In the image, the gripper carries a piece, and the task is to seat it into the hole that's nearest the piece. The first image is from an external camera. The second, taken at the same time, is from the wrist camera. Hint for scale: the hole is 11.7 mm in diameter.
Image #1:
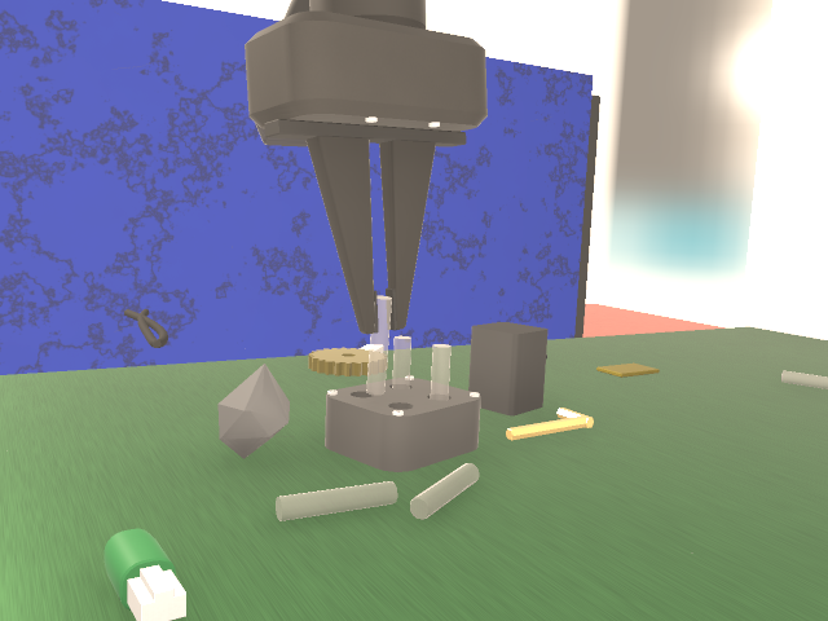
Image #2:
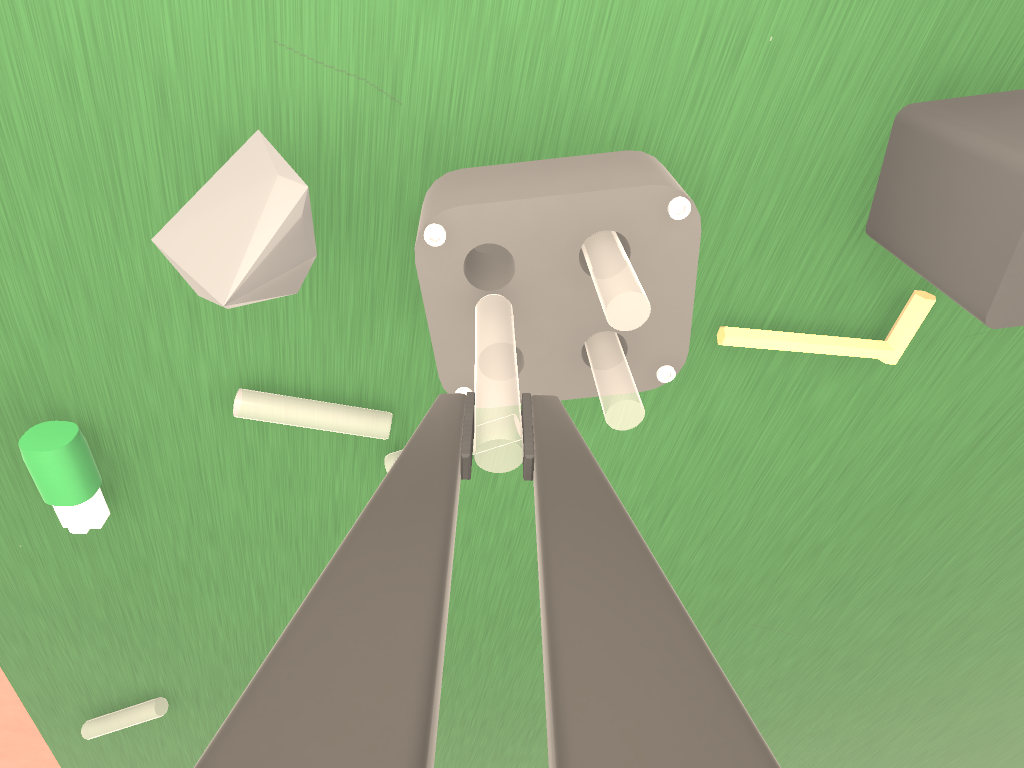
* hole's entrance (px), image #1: x=362, y=394
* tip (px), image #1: x=375, y=392
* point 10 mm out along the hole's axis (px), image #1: x=363, y=373
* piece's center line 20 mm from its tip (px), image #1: x=378, y=351
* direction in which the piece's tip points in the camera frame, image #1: [-0.08, 0.98, 0.19]
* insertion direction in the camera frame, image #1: [-0.04, 0.99, 0.13]
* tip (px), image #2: x=493, y=308
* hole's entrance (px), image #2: x=489, y=267
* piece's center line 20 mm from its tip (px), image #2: x=495, y=363
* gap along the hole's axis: 2.6 mm
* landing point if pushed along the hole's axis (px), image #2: x=493, y=302
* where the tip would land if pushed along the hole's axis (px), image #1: x=375, y=398
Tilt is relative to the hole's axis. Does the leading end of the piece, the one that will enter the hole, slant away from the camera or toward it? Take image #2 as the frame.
toward
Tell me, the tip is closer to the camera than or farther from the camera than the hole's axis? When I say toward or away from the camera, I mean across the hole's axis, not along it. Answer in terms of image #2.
farther
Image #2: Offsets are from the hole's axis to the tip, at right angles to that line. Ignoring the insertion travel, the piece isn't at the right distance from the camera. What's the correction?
Bring it closer to the camera.
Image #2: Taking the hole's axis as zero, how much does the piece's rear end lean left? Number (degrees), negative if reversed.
1
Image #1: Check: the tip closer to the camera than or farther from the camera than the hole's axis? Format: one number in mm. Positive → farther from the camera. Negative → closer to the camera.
-6.6
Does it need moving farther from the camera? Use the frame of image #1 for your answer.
Yes.
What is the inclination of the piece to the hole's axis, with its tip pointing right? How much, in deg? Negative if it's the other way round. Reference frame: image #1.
-2
